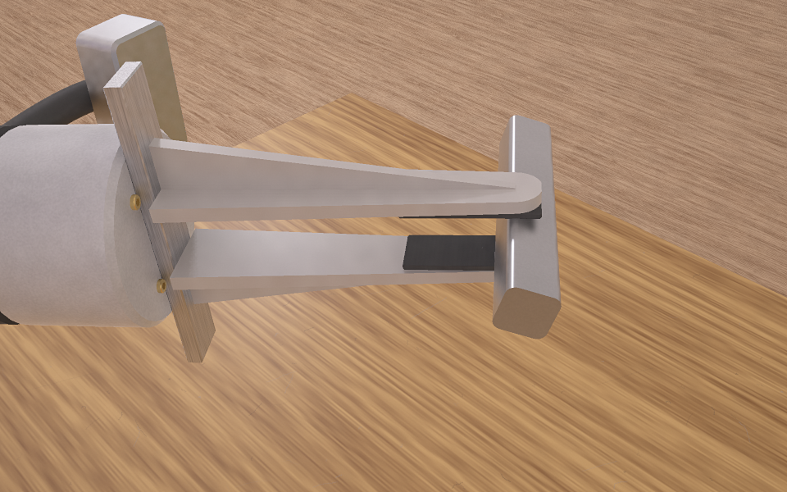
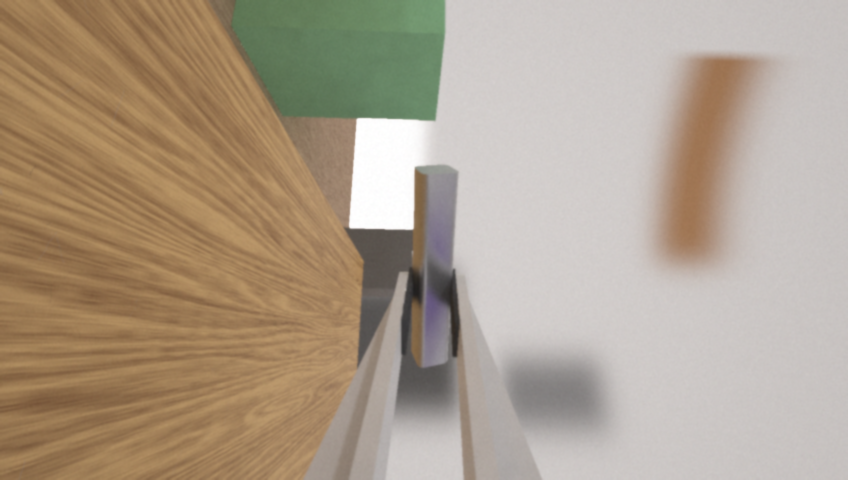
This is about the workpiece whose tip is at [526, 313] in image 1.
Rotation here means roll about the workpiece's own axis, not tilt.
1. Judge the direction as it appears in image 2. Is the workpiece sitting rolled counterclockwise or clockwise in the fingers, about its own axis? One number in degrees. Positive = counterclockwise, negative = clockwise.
20

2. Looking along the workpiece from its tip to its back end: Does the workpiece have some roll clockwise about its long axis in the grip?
yes
